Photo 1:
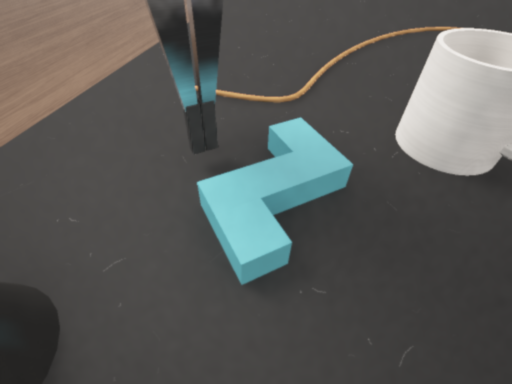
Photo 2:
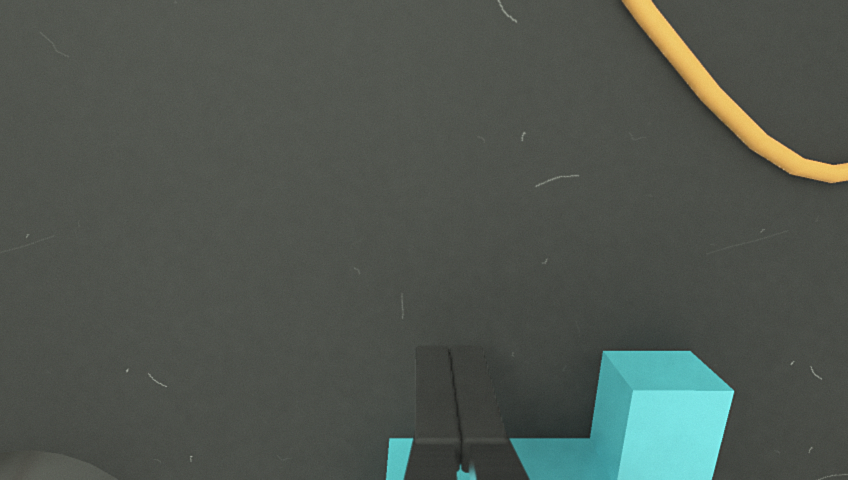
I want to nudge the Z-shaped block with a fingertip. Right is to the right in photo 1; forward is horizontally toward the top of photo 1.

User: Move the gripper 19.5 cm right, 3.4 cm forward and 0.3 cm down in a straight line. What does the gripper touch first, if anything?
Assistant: The Z-shaped block
